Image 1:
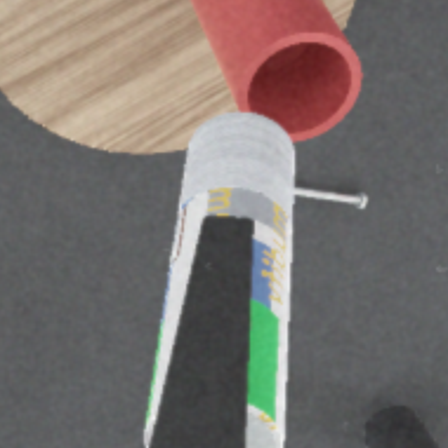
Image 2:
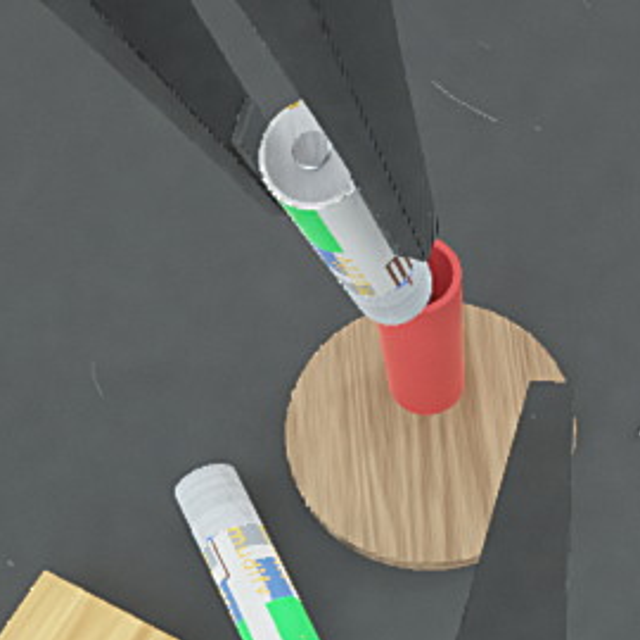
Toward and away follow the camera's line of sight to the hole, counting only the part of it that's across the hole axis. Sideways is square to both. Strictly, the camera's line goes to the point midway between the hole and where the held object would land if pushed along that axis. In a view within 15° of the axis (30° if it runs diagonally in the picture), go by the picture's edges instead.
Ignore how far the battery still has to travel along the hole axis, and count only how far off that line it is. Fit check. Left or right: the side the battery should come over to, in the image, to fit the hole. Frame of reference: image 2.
Right
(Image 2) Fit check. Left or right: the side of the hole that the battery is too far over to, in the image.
Left
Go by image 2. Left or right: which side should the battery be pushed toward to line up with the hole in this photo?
right
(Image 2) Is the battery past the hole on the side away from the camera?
No
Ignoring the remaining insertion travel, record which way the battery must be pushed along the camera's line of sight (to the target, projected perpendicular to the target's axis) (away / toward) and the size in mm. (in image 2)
Away, 13.7 mm
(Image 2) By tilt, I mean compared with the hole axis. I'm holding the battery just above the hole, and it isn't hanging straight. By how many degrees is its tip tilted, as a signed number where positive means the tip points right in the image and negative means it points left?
8.2°
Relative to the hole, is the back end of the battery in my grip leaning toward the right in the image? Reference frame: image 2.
No
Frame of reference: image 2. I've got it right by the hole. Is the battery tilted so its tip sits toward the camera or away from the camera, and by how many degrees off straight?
Tip away from the camera, 15.3°
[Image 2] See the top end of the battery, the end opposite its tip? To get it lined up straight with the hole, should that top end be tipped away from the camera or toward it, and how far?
Away from the camera, 15.3 degrees.
